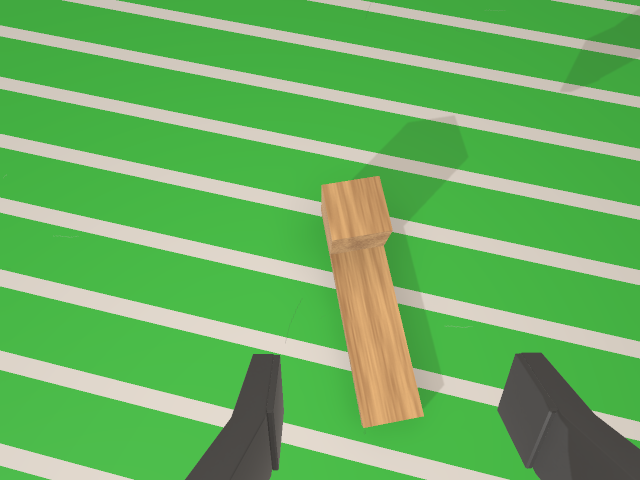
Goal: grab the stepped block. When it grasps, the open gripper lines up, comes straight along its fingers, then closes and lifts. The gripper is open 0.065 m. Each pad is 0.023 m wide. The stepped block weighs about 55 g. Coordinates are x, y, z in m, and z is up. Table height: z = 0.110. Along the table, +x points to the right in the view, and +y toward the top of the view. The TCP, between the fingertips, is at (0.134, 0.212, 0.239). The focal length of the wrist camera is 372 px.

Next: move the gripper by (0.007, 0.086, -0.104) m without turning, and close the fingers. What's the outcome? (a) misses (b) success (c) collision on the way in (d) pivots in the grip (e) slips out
b

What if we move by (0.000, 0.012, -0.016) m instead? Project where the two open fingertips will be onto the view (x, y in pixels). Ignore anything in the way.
(287, 341) and (477, 340)

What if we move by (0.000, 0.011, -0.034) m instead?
(291, 345) and (459, 344)
